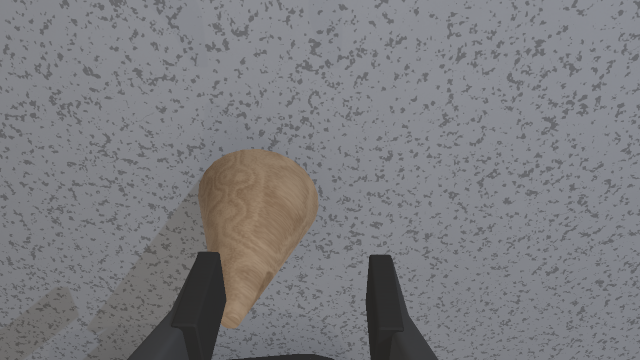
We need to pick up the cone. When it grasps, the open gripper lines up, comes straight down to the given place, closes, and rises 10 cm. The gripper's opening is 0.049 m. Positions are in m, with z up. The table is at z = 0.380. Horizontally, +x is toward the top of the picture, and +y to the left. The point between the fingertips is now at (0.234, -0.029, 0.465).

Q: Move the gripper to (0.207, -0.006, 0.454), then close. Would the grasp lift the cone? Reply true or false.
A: true

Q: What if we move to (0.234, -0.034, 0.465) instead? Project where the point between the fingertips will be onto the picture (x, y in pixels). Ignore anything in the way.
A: (308, 278)

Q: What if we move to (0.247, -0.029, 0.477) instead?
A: (291, 274)

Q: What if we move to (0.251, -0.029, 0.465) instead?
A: (293, 238)

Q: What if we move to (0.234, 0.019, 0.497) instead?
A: (114, 357)

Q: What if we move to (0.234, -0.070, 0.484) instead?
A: (424, 323)

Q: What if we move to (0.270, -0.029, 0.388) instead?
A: (304, 96)

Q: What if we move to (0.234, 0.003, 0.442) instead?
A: (216, 234)
